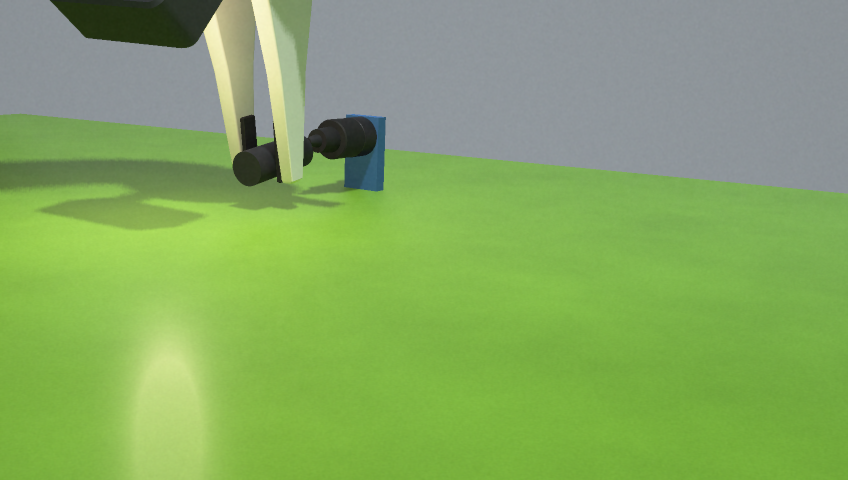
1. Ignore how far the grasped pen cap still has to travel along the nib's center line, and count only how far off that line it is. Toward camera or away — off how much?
1 mm away from the camera.

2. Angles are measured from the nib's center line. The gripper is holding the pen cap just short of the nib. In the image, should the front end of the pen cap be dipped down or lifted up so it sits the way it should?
down

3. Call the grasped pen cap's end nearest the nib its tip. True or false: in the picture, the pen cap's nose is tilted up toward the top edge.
True

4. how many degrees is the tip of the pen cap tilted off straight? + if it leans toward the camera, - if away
-2°

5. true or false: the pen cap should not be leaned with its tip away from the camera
true

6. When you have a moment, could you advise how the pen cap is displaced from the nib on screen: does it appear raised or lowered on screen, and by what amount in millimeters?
Lowered, 3 mm
